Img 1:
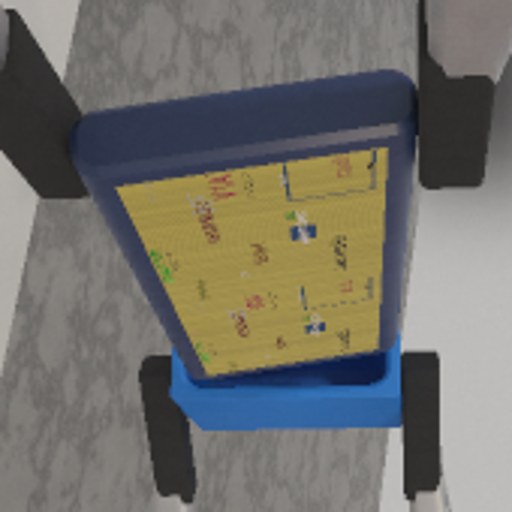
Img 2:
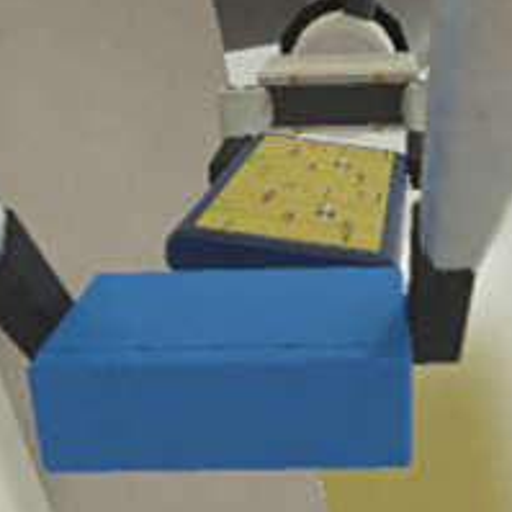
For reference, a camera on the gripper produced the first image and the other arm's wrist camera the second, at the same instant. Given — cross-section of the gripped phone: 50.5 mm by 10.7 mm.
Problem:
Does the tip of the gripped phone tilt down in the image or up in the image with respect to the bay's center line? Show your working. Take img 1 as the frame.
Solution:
Tip at [291, 345]
50 mm back along its center line: [277, 279]
If it were straight, that would be at [265, 286]
The difference has a component of 6.4 px up in the image
At about 4.83 px/mm, that's 6.4 / 4.83 = 1.3 mm
Its rear end leans asin(1.3 / 50) = 1° that way, so its tip points down in the image
So: down
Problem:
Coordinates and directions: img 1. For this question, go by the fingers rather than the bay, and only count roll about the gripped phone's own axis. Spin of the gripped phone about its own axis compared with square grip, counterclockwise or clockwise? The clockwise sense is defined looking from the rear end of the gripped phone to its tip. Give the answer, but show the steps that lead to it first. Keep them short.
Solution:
Across its tip, its midline runs from [190, 361] to [390, 330]
Square in the fingers, that would run from [189, 346] to [392, 345]
So it's rolled about 9° counterclockwise
So: counterclockwise
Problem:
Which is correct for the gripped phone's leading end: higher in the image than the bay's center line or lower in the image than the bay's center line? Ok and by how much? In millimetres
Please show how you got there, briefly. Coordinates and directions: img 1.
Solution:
Tip at [291, 345], bay at [285, 362]
Gap along the axis ≈ 24.2 mm
Pushed straight in, it lands at [300, 368]
Its miss has a component of 6.4 px down in the image
Scale that way ≈ 3.83 px/mm
Offset = 6.4 / 3.83 = 1.7 mm
So: 1.7 mm lower
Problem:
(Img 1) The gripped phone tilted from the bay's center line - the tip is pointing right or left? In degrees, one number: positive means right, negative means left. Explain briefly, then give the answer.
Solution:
Tip at [291, 345]
50 mm back along its center line: [277, 279]
If it were straight, that would be at [265, 286]
The difference has a component of 11.9 px right
At about 5.02 px/mm, that's 11.9 / 5.02 = 2.4 mm
Its rear end leans asin(2.4 / 50) = 3° that way, so its tip points left
So: -3
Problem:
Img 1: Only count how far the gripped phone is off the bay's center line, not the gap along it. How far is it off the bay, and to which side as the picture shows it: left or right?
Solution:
4.0 mm to the right
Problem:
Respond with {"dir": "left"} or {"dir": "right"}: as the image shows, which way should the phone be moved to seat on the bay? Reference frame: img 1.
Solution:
{"dir": "left"}
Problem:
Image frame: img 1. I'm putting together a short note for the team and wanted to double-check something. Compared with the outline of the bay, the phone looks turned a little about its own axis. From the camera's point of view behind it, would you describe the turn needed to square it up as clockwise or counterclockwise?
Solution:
Clockwise
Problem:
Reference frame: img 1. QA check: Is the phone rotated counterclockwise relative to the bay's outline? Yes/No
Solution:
Yes
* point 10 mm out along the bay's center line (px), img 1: [281, 353]
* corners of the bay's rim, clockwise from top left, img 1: [185, 340], [386, 336], [387, 383], [183, 387]
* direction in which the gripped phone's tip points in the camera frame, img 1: [0.00, 0.32, 0.95]
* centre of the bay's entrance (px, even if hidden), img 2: [251, 316]
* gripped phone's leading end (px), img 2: [281, 268]
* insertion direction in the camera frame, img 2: [-0.02, 0.44, -0.90]
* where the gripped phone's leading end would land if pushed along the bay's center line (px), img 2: [271, 307]
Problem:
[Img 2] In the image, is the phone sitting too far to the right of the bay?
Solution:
Yes
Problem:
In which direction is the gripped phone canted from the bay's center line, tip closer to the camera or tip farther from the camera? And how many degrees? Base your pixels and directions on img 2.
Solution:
1 degree closer
